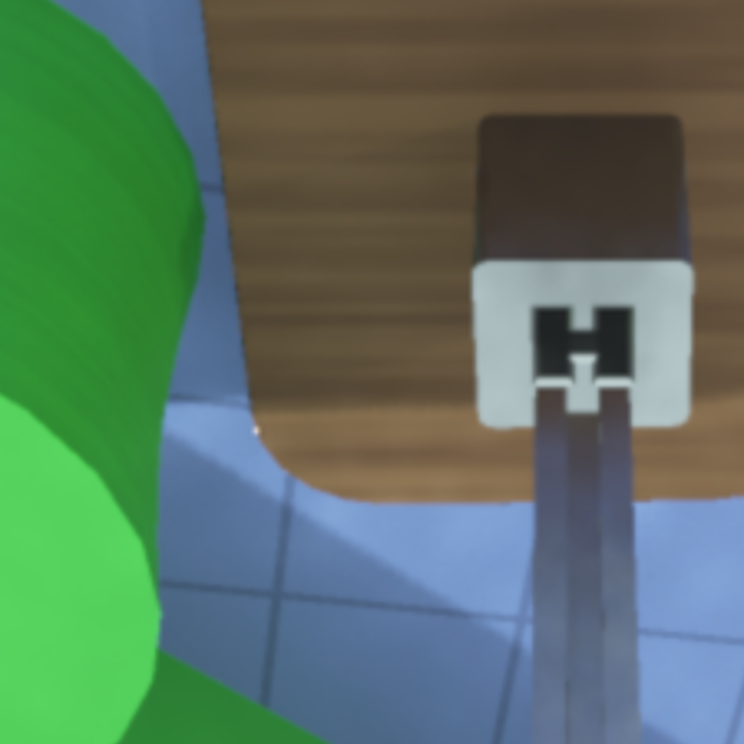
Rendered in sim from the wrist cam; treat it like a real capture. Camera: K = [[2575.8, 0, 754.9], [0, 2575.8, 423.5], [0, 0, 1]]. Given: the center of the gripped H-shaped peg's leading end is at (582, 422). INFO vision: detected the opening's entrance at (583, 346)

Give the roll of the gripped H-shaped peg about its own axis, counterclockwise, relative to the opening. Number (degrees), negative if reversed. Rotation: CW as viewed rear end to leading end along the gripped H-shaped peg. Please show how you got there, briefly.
Across its leading end, its midline runs from (535, 423) to (629, 422)
Matched to the opening, that would run from (535, 423) to (629, 422)
So it's rolled about 0°
Answer: 0
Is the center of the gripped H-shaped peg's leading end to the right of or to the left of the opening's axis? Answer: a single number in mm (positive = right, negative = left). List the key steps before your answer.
Leading end at (582, 422), opening at (583, 346)
Gap along the axis ≈ 9.7 mm
Pushed straight in, it lands at (582, 345)
Its miss has a component of 1.3 px left
Scale that way ≈ 12.1 px/mm
Offset = 1.3 / 12.1 = 0.1 mm
Answer: -0.1
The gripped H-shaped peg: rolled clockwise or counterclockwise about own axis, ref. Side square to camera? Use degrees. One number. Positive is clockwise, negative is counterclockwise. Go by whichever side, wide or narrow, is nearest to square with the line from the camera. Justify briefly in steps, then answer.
Across its leading end, its midline runs from (535, 423) to (629, 422)
Square to the camera, that would run from (535, 423) to (629, 422)
So it's rolled about 0°
Answer: 0
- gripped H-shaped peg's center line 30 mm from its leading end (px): (585, 700)
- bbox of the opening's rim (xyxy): [535, 309, 630, 382]
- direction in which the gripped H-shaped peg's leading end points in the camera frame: [-0.06, -0.66, 0.75]
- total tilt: 0 degrees
